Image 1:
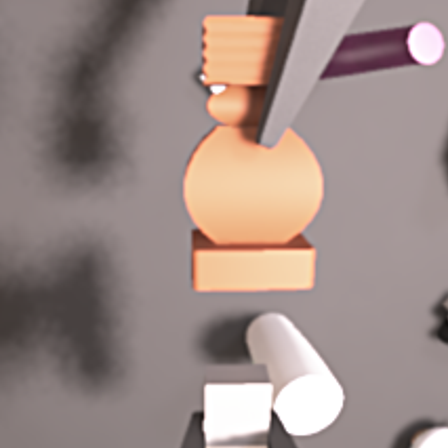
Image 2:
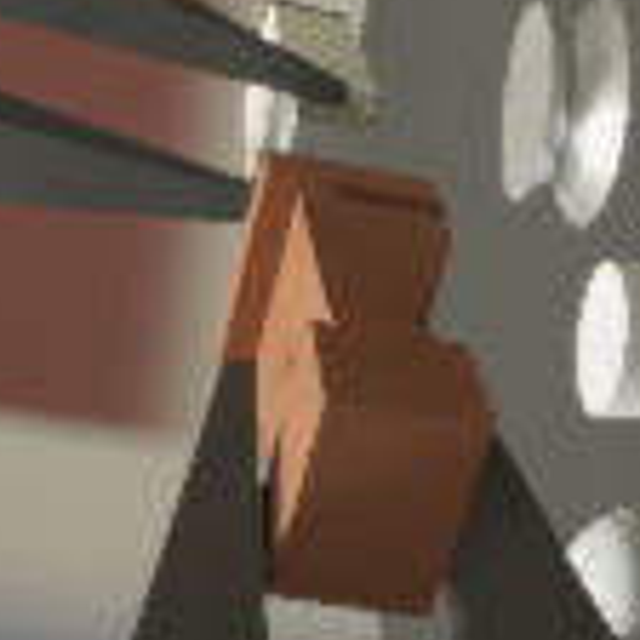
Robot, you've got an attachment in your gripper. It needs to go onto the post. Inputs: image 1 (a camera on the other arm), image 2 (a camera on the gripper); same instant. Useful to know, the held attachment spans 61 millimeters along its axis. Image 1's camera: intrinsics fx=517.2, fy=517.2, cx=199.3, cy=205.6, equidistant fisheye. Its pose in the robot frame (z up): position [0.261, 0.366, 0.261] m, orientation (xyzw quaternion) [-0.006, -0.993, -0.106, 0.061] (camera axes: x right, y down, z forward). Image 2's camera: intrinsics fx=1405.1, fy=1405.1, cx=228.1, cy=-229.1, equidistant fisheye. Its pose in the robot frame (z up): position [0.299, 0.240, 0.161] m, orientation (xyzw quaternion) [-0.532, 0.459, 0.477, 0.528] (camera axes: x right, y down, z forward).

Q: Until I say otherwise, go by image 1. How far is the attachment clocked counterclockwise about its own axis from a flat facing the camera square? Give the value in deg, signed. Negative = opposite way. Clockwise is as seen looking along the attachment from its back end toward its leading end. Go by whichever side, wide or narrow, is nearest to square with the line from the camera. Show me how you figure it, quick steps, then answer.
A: Across its leading end, its midline runs from (191, 275) to (303, 273)
Square to the camera, that would run from (192, 273) to (304, 275)
So it's rolled about 7° counterclockwise
Answer: 7
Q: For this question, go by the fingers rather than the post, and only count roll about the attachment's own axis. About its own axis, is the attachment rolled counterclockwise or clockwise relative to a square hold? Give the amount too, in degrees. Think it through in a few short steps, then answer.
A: Across its leading end, its midline runs from (191, 275) to (303, 273)
Square in the fingers, that would run from (193, 280) to (298, 269)
So it's rolled about 14° clockwise
Answer: Clockwise, 14 degrees
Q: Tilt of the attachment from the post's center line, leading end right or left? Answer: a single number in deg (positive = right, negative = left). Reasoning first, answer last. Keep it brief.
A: Leading end at (248, 274)
50 mm back along its center line: (250, 69)
If it were straight, that would be at (251, 69)
The difference has a component of 0.5 px left
At about 4.27 px/mm, that's 0.5 / 4.27 = 0.1 mm
Its back end leans asin(0.1 / 50) = 0° that way
Answer: 0
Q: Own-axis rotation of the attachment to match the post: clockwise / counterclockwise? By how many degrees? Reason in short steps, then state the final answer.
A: Across its leading end, its midline runs from (191, 275) to (303, 273)
Matched to the post, that would run from (191, 275) to (303, 274)
So it's rolled about 2° counterclockwise
Answer: Clockwise, 2 degrees
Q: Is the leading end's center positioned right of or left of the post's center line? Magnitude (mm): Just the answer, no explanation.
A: Right, 2.0 mm
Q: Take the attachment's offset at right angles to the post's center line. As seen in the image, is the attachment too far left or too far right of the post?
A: Too far right
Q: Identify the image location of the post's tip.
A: (237, 374)
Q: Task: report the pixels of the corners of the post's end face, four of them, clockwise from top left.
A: (205, 364), (266, 364), (271, 384), (205, 385)
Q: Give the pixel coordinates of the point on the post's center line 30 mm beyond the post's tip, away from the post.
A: (240, 269)
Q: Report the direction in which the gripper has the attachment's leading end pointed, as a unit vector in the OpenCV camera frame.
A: [0.00, 0.98, 0.18]
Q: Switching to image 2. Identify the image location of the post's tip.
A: (319, 182)
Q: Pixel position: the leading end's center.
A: (325, 264)
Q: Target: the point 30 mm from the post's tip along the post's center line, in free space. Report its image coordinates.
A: (333, 254)
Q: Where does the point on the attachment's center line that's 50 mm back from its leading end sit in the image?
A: (365, 454)
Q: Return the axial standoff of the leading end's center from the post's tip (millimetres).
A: 28.8 mm
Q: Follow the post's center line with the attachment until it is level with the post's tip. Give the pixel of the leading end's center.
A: (313, 194)
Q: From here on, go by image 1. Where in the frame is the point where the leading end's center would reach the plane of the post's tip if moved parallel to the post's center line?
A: (244, 375)
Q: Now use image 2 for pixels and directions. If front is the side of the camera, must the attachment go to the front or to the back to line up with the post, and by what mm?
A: To the front, 1.6 mm.
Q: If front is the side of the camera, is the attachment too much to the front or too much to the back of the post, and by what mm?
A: Too much to the back, 1.6 mm.
